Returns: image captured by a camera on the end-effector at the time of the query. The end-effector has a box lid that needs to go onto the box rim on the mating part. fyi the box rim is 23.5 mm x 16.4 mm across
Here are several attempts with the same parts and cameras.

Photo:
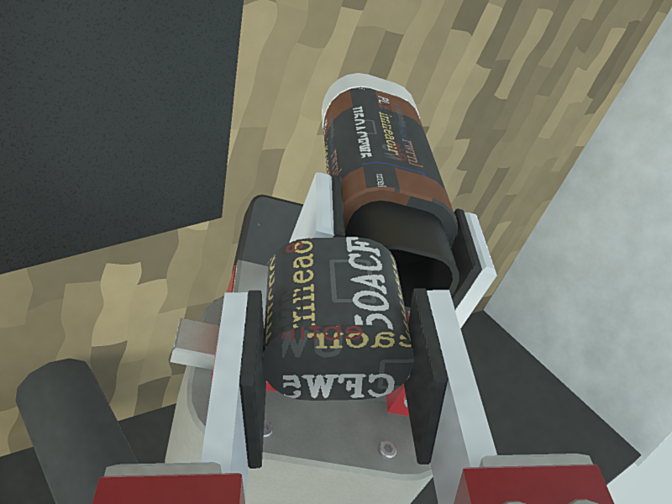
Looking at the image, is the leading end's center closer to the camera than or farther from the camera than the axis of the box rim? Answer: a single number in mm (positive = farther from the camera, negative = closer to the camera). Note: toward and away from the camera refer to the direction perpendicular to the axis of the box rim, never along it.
-7.3
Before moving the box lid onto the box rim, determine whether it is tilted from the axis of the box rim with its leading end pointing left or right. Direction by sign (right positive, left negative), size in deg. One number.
0
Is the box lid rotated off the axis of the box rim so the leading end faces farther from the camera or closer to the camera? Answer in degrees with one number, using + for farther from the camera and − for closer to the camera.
0
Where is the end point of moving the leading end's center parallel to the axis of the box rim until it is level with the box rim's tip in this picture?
(331, 263)

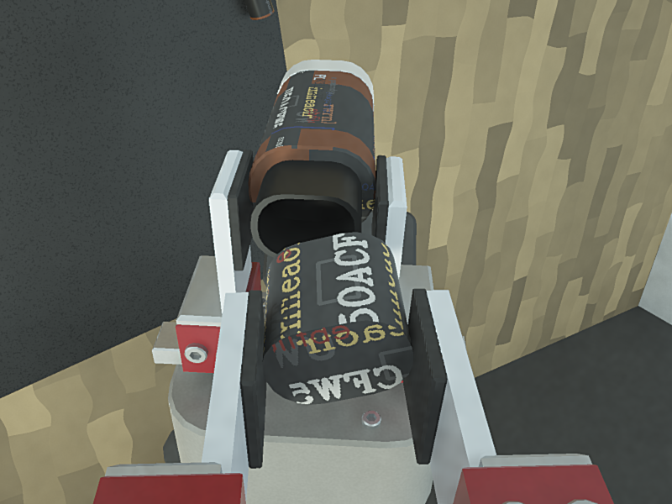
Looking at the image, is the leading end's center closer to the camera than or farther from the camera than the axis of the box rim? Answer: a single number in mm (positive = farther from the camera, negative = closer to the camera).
+4.4
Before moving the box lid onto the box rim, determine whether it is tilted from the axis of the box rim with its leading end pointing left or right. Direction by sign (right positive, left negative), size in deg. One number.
-6
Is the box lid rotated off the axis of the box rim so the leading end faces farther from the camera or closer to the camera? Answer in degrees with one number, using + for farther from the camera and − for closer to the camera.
-4
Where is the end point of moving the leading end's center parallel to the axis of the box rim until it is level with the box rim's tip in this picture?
(333, 250)

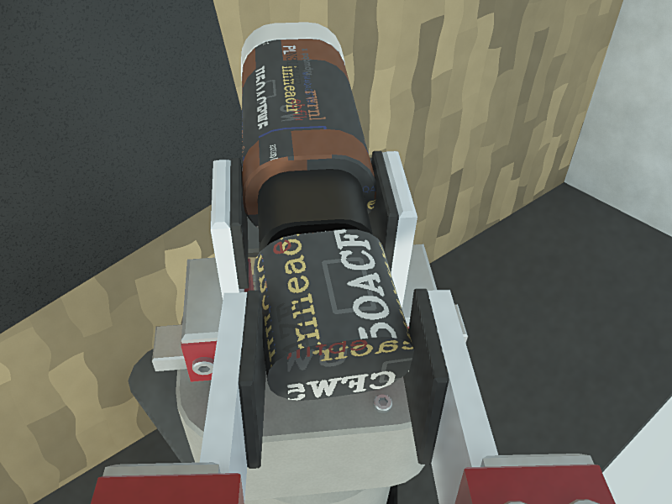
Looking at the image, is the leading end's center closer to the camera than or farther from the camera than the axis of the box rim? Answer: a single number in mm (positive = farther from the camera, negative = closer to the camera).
-0.1
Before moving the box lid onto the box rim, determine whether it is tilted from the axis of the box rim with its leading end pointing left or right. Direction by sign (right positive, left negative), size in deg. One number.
-4
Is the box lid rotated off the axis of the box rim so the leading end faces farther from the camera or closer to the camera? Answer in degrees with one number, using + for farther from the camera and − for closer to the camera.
-6
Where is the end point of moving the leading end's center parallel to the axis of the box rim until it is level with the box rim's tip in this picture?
(317, 250)

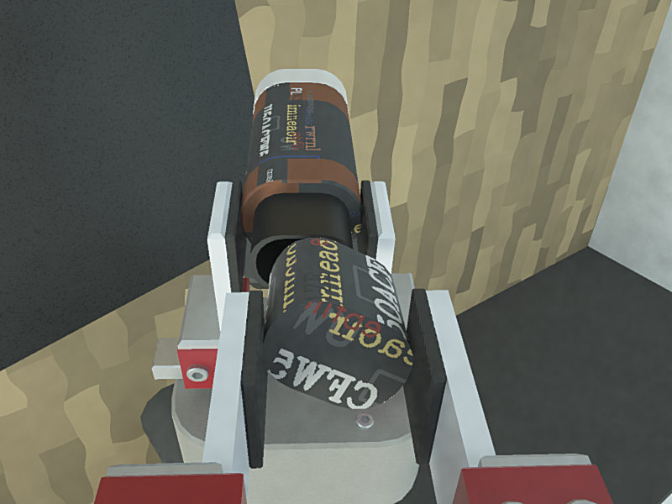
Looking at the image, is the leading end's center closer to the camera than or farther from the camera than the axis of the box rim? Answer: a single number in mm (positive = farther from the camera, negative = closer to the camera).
-3.3
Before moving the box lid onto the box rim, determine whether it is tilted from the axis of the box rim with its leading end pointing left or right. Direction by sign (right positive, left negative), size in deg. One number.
0
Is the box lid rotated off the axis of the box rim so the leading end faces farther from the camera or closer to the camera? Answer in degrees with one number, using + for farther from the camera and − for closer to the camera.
+12
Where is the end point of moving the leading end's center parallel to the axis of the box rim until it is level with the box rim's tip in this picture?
(330, 251)

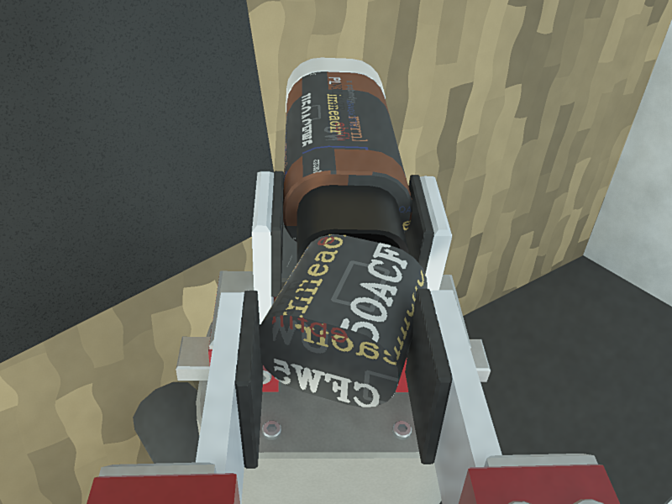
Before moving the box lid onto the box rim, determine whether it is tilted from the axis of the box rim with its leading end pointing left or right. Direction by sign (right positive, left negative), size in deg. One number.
+21
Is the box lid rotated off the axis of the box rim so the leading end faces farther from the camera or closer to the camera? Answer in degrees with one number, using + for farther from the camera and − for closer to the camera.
+3
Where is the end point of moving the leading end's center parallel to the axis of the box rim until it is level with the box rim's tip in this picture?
(362, 260)

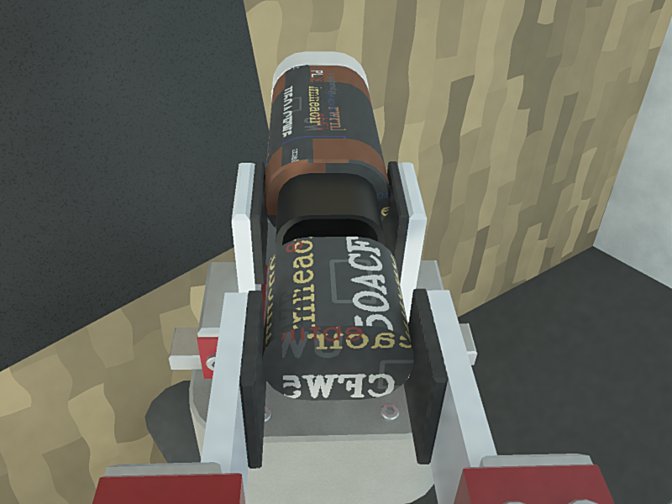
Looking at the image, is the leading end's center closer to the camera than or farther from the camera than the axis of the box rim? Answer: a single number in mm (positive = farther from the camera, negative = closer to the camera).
0.0
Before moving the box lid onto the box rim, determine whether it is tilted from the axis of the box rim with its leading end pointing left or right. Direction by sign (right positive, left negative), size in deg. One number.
0
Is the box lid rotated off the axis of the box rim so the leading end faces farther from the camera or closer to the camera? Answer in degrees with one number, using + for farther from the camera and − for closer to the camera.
0
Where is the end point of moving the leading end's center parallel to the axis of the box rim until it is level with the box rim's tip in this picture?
(330, 246)

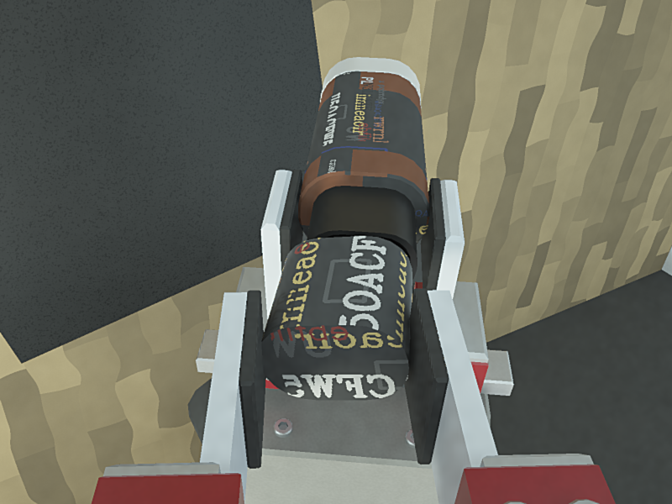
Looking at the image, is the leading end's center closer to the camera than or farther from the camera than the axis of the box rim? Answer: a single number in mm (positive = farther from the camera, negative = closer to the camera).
+0.4
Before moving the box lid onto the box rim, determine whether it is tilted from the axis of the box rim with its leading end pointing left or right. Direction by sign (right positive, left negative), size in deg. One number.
+3
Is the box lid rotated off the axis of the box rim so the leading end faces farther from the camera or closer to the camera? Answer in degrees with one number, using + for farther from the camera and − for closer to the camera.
0
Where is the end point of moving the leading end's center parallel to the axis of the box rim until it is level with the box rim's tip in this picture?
(348, 264)

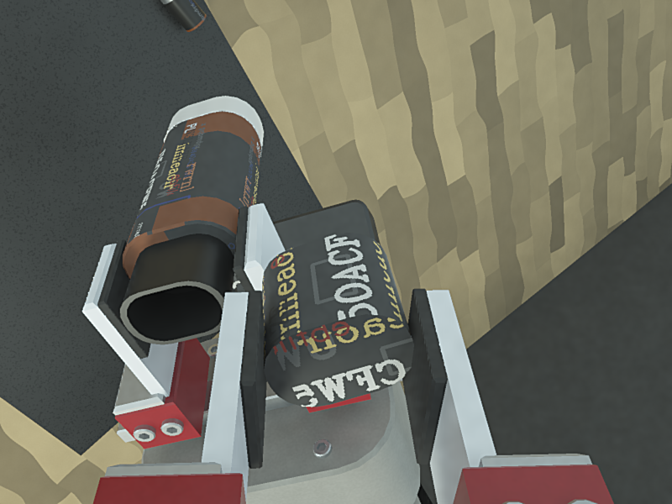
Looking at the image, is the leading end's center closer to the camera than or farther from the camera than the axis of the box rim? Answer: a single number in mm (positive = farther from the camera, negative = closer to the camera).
-16.4
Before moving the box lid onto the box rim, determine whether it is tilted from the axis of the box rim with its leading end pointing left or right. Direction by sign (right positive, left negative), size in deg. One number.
-3
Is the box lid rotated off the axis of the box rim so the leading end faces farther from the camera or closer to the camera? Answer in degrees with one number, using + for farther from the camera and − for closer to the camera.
+3
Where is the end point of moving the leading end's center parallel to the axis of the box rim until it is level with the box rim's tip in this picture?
(325, 269)
